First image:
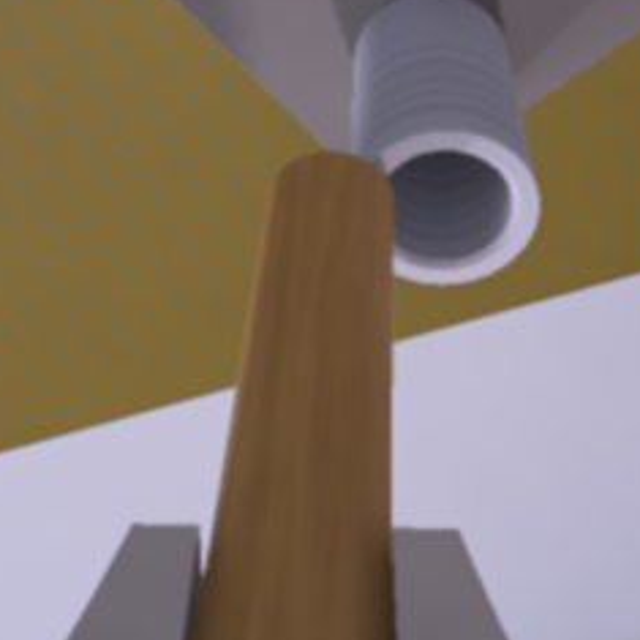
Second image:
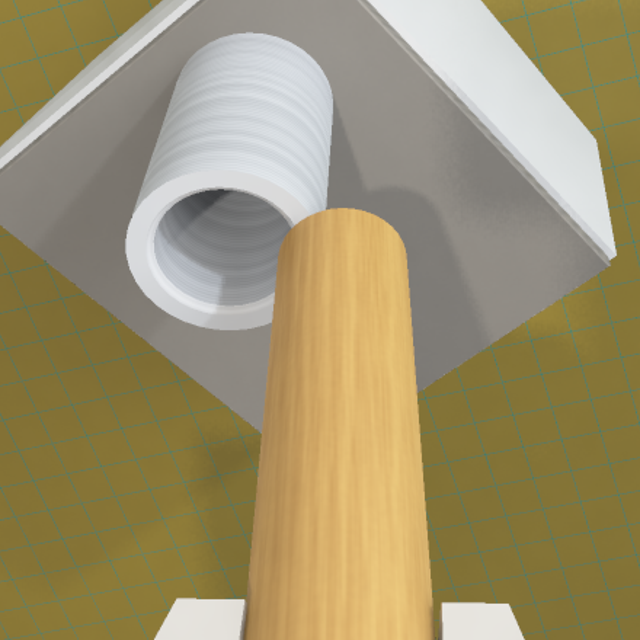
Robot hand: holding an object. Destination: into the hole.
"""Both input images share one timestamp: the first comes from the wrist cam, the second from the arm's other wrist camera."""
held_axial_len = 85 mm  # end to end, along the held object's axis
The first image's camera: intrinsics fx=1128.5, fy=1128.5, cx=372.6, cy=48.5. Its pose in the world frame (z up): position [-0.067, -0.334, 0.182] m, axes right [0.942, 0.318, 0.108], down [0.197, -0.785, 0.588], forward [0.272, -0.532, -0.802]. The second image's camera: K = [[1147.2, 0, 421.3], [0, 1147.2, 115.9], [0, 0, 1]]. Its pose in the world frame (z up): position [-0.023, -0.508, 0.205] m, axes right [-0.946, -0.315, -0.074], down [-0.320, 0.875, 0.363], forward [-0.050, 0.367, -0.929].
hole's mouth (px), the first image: (444,210)
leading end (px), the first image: (331,203)
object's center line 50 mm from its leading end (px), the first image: (303,517)
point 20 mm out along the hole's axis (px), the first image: (454,312)
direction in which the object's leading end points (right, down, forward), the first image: [0.02, -0.48, 0.88]
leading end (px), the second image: (342,262)
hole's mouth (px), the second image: (224,253)
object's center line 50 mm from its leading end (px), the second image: (340,578)
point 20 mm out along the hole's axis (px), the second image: (204,354)
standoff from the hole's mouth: 0.3 mm
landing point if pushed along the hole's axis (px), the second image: (342,260)
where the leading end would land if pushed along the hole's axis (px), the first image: (331,201)

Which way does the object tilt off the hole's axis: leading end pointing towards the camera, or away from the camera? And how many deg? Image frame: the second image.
away, 0.2°

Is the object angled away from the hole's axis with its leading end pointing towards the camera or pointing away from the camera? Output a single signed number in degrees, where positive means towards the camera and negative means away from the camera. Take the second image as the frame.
-0.2

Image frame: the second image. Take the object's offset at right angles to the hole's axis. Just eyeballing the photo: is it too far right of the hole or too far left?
It's too far right.

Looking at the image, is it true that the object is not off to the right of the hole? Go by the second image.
No

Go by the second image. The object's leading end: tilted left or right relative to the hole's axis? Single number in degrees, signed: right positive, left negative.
-1.2

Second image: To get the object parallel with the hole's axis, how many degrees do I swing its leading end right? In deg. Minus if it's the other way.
1.2
